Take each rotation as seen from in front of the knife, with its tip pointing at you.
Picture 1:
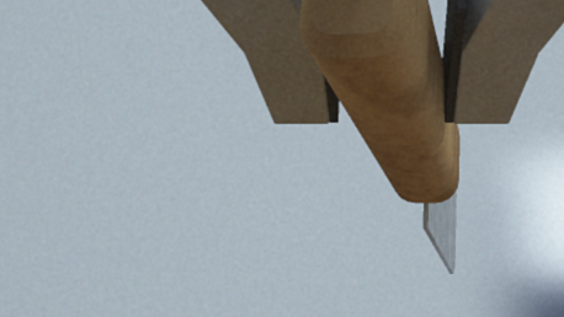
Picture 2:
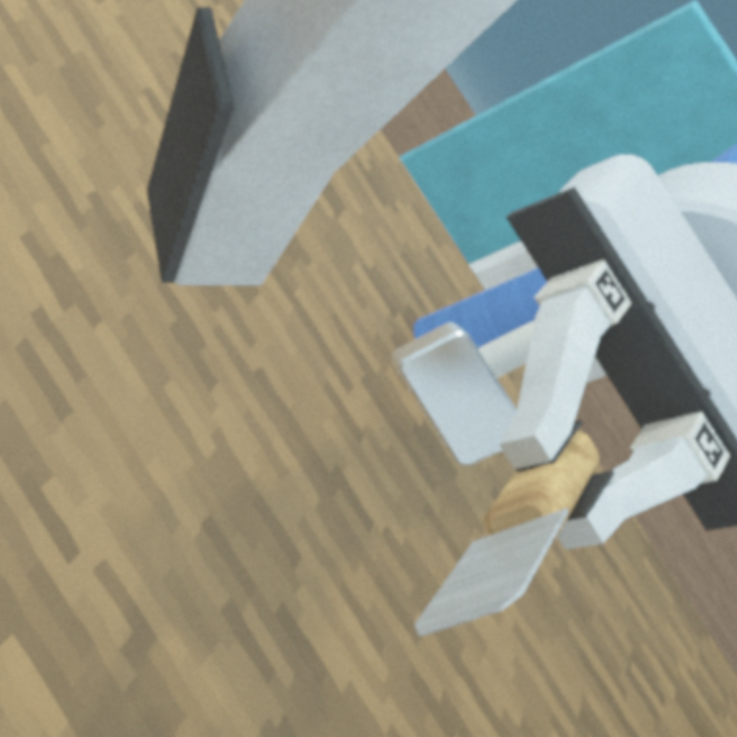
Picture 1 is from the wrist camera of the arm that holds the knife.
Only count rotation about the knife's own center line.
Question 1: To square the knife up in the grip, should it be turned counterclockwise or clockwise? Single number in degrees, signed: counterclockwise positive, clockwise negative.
-3

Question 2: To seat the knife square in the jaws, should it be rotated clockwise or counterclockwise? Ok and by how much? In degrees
clockwise, 3°
